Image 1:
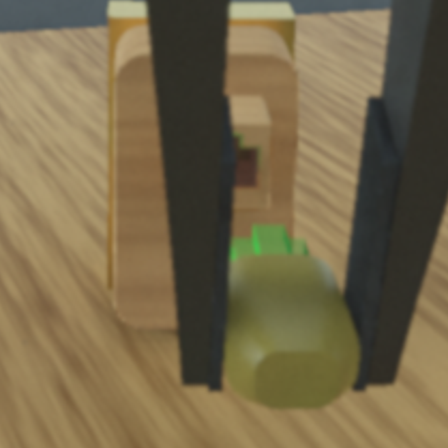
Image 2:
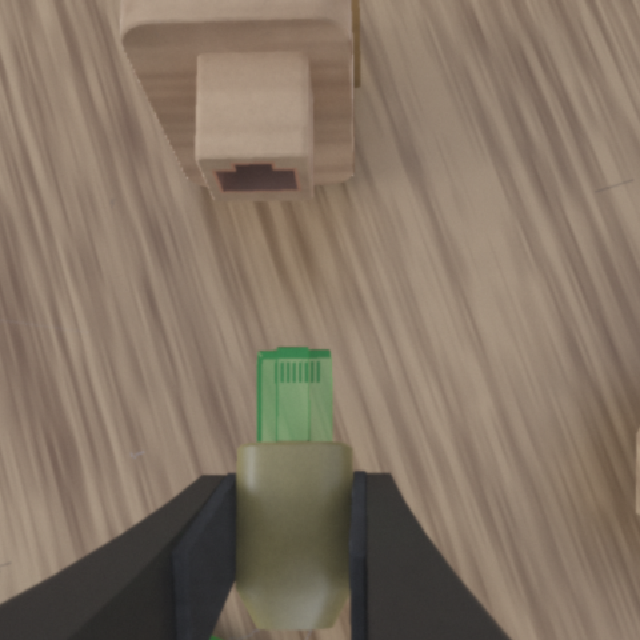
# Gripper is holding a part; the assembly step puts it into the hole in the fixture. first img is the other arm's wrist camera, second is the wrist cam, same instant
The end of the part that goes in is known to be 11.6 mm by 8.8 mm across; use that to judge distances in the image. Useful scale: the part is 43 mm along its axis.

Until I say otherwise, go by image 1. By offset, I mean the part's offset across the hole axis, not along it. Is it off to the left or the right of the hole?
right

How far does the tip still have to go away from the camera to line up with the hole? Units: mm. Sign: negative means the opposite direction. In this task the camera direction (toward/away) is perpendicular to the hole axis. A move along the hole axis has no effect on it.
-6.9
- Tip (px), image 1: [267, 256]
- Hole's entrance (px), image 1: [223, 167]
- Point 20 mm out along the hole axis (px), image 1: [230, 206]
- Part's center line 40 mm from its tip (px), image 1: [294, 370]
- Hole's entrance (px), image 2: [257, 180]
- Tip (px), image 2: [295, 354]
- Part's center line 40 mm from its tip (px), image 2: [295, 608]
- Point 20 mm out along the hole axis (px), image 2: [256, 300]
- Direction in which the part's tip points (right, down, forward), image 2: [-0.01, -0.98, 0.17]
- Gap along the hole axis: 27.4 mm
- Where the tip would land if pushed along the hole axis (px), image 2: [295, 195]
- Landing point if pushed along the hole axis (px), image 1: [253, 198]

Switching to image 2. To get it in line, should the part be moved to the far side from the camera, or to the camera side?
To the camera side, 5.1 mm.
